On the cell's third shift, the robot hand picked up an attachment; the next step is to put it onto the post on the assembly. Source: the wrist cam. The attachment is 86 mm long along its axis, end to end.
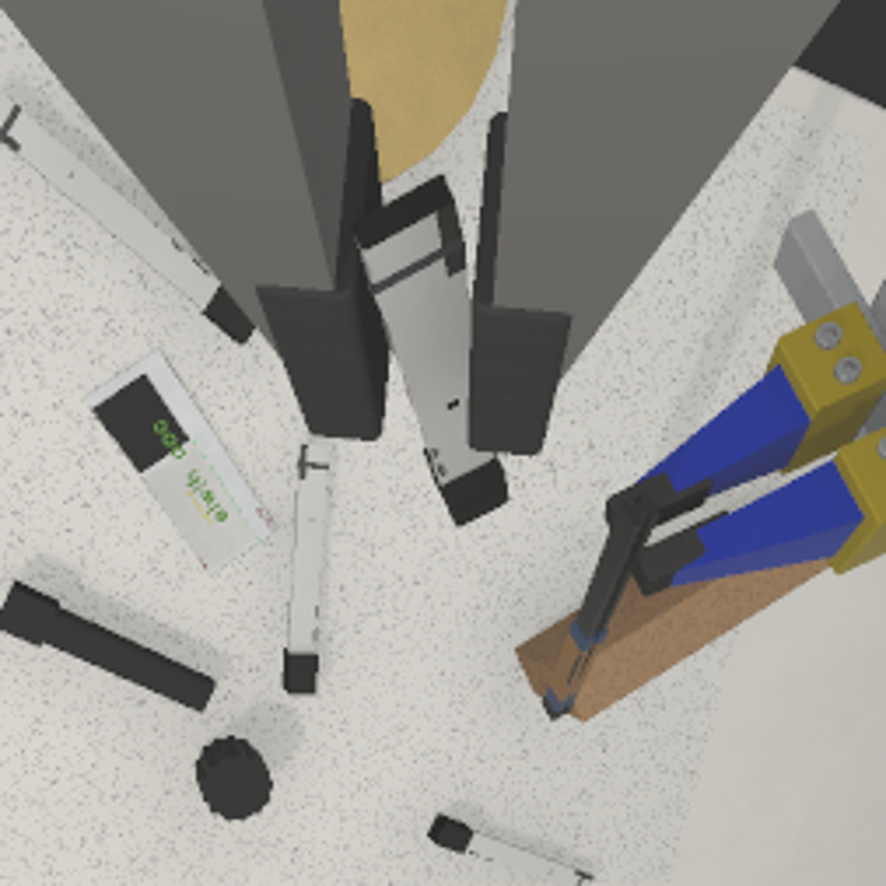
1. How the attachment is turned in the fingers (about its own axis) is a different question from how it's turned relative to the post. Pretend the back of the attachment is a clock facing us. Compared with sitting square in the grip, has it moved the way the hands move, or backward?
It has moved backward, 31°.
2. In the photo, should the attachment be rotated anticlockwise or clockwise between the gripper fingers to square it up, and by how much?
It should be rotated 31° clockwise between the fingers.
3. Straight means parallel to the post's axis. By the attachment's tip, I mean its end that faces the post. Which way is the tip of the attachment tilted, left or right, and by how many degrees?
Right, 3 degrees
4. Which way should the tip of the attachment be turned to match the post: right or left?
Left
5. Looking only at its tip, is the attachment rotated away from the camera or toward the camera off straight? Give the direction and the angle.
Away from the camera, 14°
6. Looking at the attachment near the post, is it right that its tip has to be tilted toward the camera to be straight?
Yes
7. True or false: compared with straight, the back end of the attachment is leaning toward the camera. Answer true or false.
true
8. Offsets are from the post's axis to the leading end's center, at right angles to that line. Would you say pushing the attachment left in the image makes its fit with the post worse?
Yes
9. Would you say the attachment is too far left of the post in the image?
Yes
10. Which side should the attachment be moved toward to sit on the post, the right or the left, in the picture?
right
